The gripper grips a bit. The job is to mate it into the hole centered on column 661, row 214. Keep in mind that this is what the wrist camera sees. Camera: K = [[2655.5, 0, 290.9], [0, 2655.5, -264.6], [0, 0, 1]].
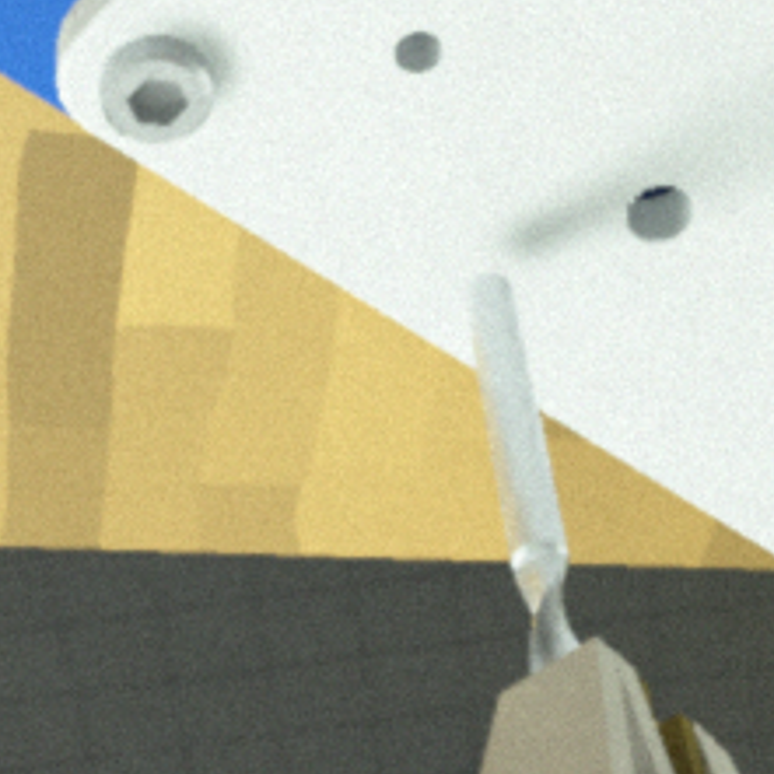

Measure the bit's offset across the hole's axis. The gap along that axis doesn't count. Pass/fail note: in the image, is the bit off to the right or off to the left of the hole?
Off to the left
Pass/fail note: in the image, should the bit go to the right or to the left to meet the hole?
To the right
